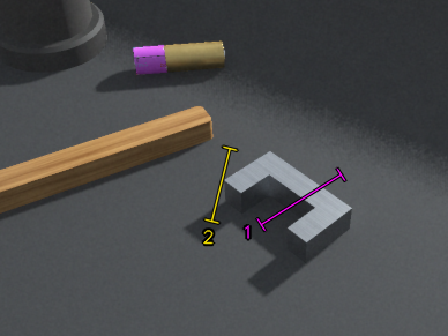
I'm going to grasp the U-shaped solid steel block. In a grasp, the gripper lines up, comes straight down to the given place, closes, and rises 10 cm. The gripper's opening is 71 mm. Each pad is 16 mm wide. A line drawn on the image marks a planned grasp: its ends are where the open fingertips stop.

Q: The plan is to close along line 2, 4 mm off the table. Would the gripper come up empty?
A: Yes
